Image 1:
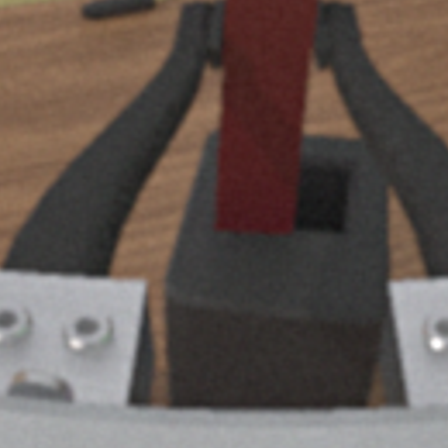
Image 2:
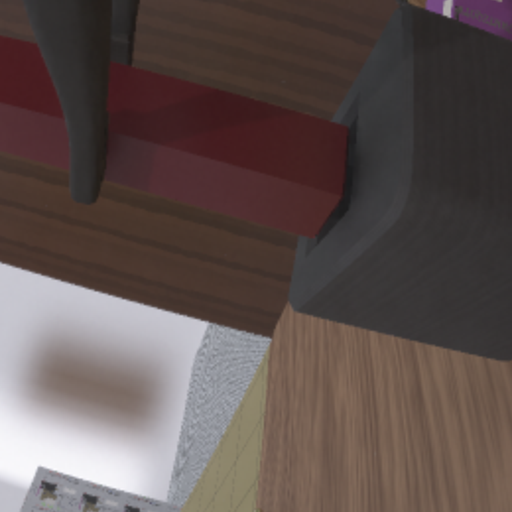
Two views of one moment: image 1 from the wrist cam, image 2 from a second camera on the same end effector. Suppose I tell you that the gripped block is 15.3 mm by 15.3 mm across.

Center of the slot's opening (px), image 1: (298, 189)
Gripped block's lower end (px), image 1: (253, 210)
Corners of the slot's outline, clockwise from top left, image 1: (252, 153), (352, 163), (350, 229), (239, 218)
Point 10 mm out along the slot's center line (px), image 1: (302, 153)
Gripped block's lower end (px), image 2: (334, 184)
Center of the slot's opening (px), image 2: (332, 178)
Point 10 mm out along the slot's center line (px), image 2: (287, 165)
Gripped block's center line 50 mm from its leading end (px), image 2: (72, 111)
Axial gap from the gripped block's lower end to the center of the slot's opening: 3 mm
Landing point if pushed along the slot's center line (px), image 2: (349, 188)
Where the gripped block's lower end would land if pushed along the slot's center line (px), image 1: (252, 222)
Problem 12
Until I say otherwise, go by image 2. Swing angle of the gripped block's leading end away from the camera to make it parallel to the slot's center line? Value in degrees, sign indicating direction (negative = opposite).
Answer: 1
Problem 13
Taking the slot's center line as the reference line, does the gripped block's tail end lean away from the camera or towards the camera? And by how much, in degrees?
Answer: Away, 1°
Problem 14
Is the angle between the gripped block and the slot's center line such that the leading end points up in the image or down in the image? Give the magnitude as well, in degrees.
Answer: Down, 1°
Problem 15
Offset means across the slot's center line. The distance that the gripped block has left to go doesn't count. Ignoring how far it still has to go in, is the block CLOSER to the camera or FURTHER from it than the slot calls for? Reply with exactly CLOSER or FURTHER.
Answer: CLOSER
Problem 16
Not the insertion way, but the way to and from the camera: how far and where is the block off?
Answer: 15 mm too close to the camera
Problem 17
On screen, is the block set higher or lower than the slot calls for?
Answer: lower
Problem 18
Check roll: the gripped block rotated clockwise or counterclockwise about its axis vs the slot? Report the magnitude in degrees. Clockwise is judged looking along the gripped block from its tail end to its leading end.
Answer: Counterclockwise, 6°
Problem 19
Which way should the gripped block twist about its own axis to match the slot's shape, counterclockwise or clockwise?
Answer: Clockwise
